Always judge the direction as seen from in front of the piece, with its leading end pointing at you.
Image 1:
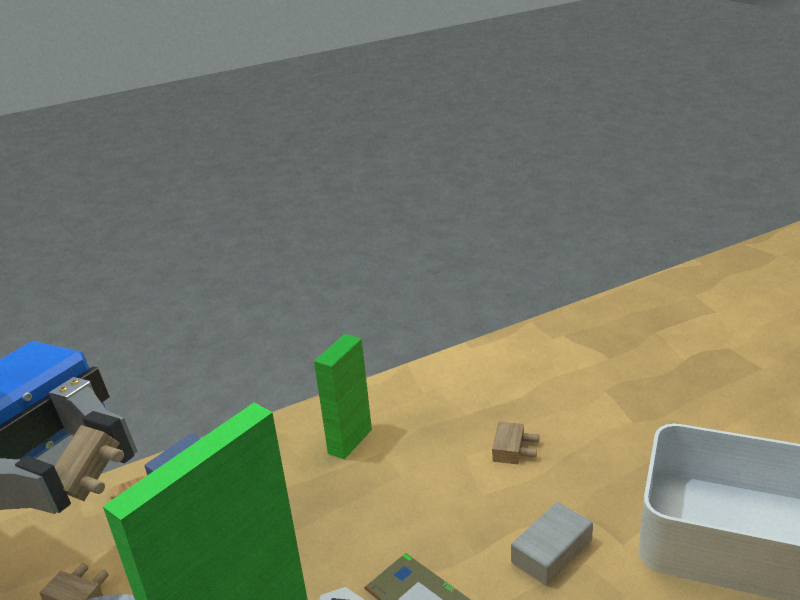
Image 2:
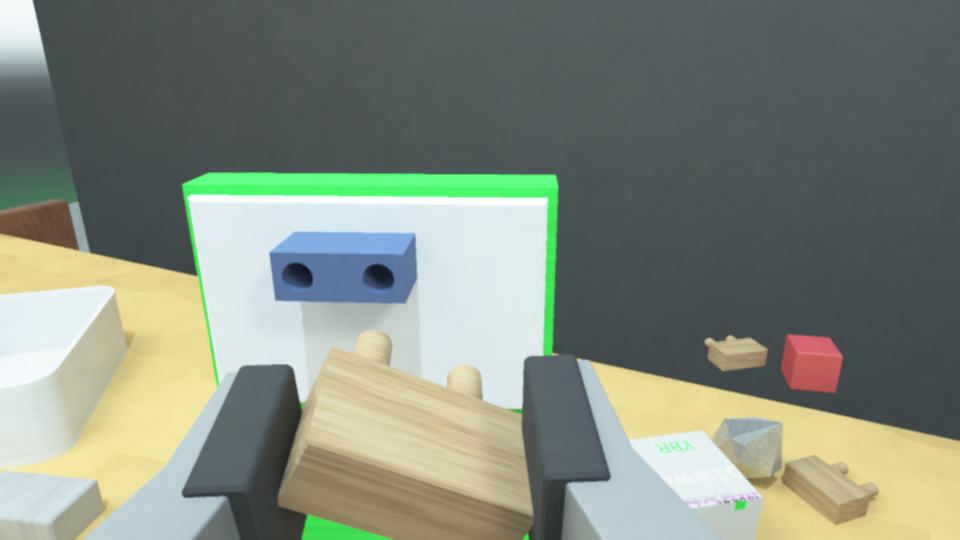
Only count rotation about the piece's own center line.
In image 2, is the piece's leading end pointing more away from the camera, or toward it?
away
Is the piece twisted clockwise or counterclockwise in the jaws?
counterclockwise
